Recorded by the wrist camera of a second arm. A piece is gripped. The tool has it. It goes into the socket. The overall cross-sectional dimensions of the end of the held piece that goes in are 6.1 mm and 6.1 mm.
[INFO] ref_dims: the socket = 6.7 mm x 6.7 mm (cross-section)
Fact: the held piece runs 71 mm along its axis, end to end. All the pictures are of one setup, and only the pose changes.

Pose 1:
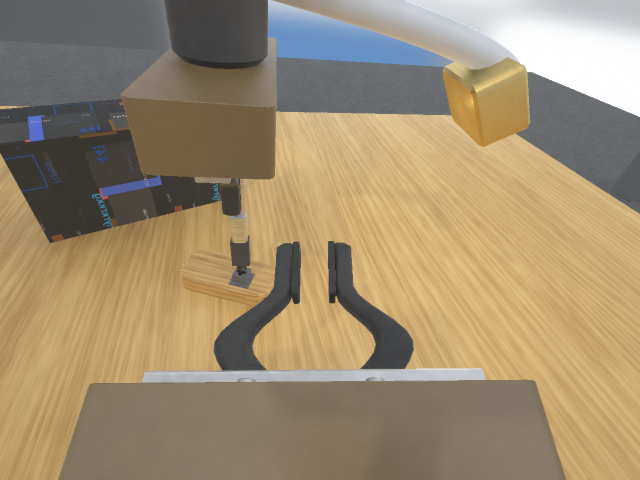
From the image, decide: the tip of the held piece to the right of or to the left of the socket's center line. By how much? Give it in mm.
1 mm right
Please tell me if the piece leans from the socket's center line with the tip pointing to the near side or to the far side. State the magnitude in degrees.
2° to the near side
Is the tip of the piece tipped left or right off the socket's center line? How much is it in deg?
0°
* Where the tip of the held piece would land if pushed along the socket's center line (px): [242, 270]

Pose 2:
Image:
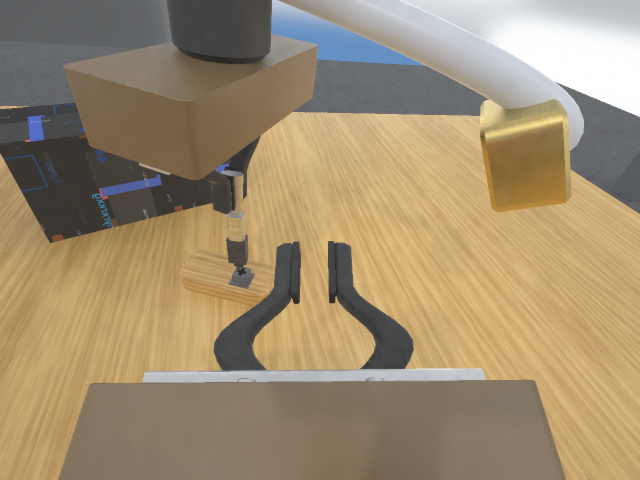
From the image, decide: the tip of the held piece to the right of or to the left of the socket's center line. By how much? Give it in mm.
1 mm left
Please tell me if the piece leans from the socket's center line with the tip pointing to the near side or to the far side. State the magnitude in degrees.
0°
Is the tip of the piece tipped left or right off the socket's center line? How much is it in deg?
0°
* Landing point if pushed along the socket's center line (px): [239, 271]

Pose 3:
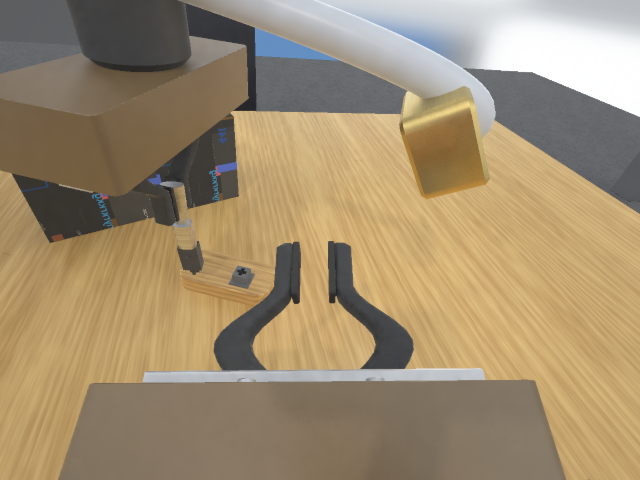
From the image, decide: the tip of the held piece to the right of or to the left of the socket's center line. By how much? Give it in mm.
30 mm left
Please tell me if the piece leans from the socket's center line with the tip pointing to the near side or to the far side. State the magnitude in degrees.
4° to the far side
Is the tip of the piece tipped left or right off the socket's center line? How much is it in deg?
2° right
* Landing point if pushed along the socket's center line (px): [195, 271]

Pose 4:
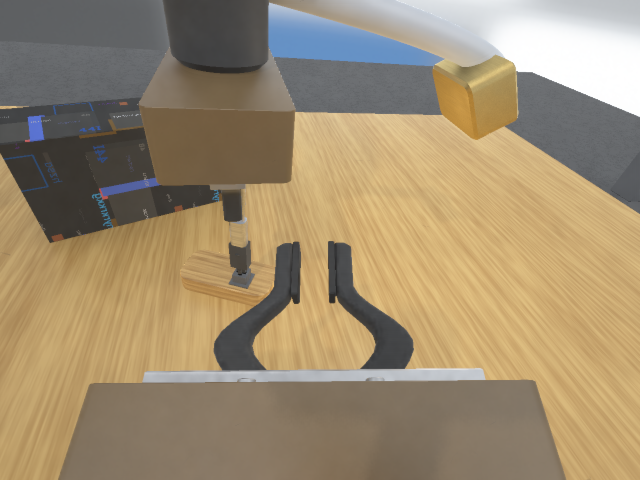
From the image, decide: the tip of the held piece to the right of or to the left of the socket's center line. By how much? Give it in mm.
0 mm
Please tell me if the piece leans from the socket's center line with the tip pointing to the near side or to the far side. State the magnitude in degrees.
0°
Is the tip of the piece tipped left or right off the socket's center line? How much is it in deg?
0°
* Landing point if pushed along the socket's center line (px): [241, 272]

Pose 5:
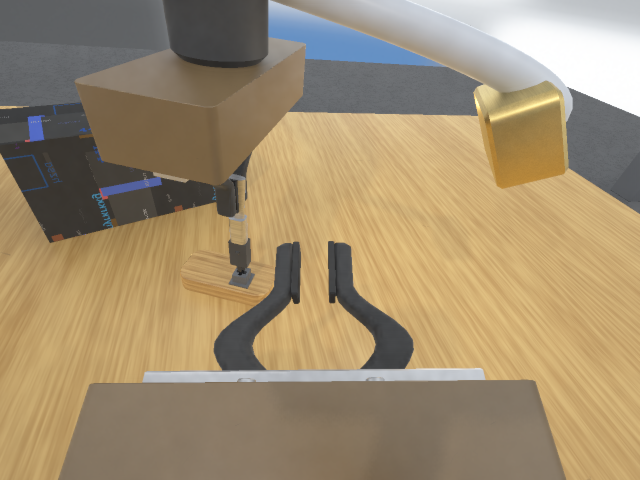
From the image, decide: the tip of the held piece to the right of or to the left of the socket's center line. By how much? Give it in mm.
0 mm
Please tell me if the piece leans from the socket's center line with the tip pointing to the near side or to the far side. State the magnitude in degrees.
0°
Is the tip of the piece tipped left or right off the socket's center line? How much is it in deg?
0°
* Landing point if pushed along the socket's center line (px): [241, 271]
